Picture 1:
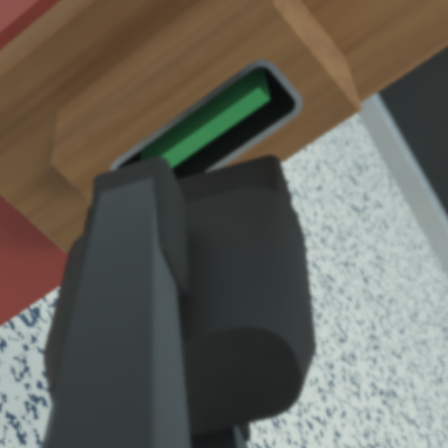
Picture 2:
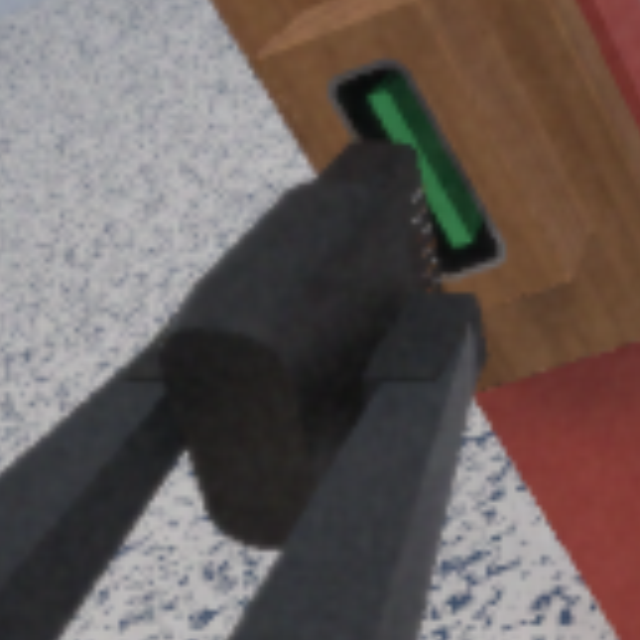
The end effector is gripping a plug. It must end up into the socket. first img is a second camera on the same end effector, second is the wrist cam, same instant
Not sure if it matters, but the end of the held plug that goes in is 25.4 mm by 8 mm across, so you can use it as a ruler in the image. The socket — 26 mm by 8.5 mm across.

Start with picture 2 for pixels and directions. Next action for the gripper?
Swing the plug's tail end 6 deg right and 2 deg toward the top of the picture, pivoting on its leading end. Roll it 20 deg counterclockwise, as seen from its tail end. Move the plug 0.0011 m left and 0.0029 m toward the top of the picture. Then slide it straight in.
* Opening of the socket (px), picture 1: (203, 138)
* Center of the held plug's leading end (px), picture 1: (189, 204)
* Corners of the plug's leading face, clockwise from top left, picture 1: (85, 204), (277, 150), (294, 204), (107, 254)
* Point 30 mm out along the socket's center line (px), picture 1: (215, 277)
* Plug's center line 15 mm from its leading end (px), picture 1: (183, 269)
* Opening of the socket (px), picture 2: (419, 174)
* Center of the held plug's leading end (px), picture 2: (401, 246)
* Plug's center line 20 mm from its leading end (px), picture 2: (324, 345)
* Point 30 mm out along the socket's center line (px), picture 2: (335, 299)
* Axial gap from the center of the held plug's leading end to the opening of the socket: 0.0127 m
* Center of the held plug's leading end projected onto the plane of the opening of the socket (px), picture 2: (432, 196)
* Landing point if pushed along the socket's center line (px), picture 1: (186, 151)

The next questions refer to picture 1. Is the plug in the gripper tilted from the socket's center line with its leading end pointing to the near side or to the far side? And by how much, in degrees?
Far side, 5 deg

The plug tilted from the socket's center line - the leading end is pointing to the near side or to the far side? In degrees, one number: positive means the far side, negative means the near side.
+5
